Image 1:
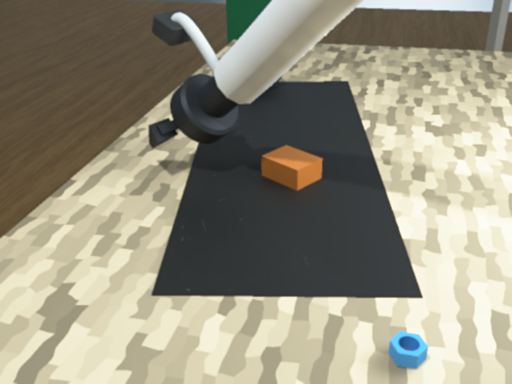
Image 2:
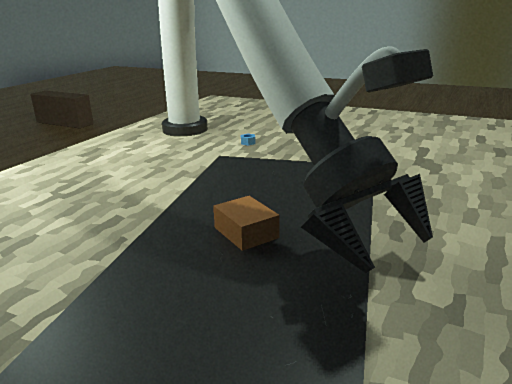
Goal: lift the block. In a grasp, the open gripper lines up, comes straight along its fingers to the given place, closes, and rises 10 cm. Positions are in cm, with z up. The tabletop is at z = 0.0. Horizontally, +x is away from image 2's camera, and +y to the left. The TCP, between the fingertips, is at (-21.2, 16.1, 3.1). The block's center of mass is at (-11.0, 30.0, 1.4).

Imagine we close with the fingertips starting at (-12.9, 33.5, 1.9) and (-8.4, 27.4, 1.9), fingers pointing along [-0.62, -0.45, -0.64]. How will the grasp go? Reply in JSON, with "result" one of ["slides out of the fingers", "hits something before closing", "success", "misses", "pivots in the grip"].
{"result": "success"}
